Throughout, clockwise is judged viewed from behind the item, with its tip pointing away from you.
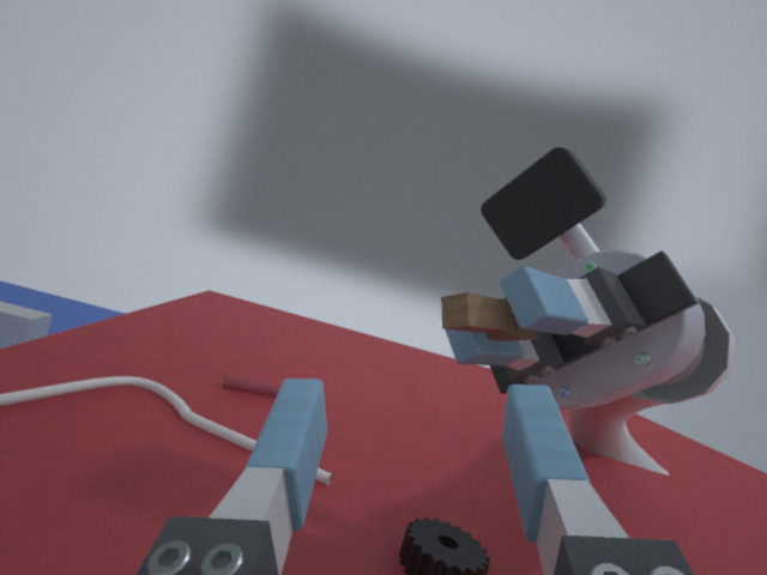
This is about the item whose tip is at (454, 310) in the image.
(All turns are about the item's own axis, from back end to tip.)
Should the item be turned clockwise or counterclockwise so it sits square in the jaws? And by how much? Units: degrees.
22° clockwise
